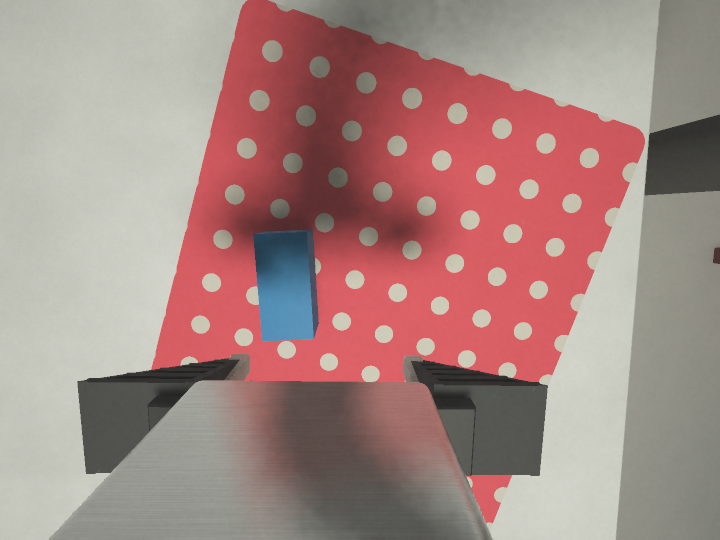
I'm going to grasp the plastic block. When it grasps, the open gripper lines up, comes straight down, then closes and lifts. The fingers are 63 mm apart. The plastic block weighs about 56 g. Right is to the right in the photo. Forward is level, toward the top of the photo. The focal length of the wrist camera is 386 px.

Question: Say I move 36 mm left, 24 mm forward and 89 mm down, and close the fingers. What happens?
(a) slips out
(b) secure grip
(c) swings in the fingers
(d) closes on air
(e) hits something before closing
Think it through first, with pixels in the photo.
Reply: Open fingertips: [228, 273] and [328, 274]
Their height above the table: 11 mm
Way in: clear.
The fingers overlap it by 22 mm from their tips.
Width at the pads: 31 mm
Once gripped, the pads press on it head-on.
Weight: about 56 g
Center of mass: [288, 282], 5 mm horizontally from the middle of where it's gripped
The pads can hold that.
Answer: b
